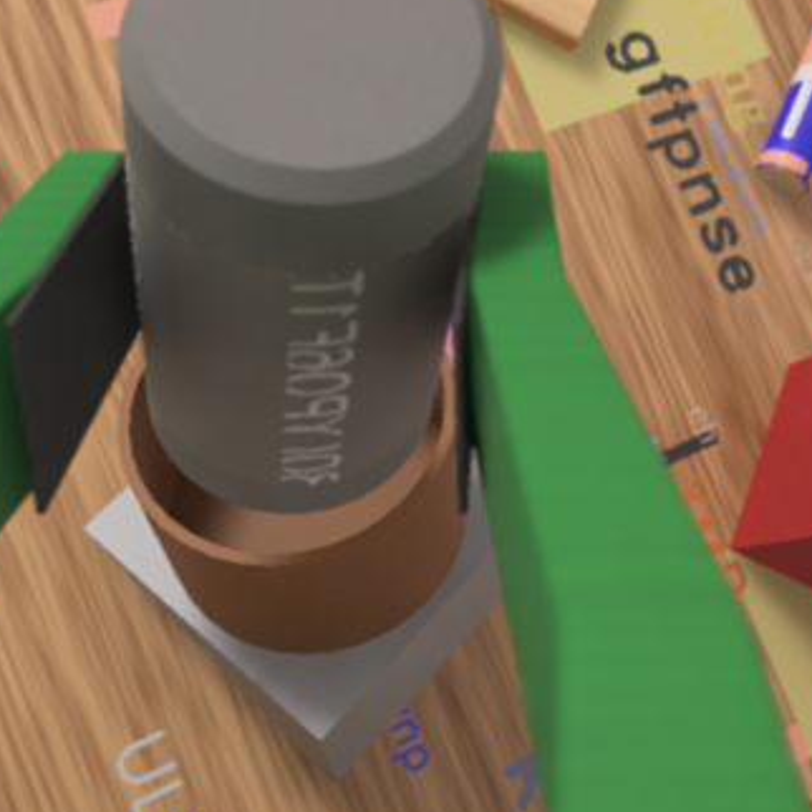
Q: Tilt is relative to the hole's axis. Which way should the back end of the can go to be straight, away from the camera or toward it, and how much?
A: Away from the camera, 3 degrees.

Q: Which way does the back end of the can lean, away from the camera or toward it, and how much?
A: Toward the camera, 3 degrees.

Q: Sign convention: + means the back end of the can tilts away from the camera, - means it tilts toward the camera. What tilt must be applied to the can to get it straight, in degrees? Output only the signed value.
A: +3

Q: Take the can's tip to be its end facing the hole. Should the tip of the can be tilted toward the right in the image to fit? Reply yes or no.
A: yes

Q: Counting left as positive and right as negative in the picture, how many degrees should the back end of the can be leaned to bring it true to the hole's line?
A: 9°

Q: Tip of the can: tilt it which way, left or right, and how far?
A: 9° to the right

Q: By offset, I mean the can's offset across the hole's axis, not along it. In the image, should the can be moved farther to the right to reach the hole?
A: No

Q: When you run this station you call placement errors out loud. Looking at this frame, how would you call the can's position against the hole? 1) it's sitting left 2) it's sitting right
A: 2

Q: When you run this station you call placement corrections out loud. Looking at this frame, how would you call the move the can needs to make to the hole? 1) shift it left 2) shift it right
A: 1

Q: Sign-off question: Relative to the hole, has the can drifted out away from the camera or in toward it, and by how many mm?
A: In toward the camera, 13.0 mm

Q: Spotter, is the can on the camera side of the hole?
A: Yes
